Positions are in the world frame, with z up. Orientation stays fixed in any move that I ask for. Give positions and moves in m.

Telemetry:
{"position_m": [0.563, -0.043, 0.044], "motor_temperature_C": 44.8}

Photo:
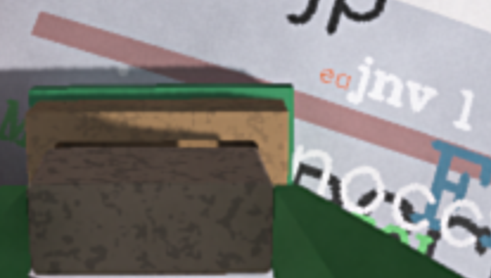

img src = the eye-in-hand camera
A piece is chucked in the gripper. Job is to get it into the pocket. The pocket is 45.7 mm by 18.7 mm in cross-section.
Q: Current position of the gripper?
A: [0.563, -0.043, 0.044]
